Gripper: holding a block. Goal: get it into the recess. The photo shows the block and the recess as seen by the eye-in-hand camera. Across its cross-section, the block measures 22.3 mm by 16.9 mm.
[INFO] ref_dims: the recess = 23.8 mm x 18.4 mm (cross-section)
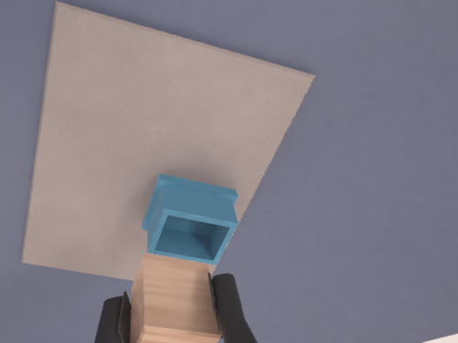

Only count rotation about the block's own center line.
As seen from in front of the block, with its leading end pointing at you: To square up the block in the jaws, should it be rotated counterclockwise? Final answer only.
No
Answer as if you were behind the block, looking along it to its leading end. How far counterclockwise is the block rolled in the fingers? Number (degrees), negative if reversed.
-32
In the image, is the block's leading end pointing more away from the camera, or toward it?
Away
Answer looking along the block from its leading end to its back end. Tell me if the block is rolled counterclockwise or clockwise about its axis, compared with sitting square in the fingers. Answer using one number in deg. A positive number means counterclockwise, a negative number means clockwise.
32
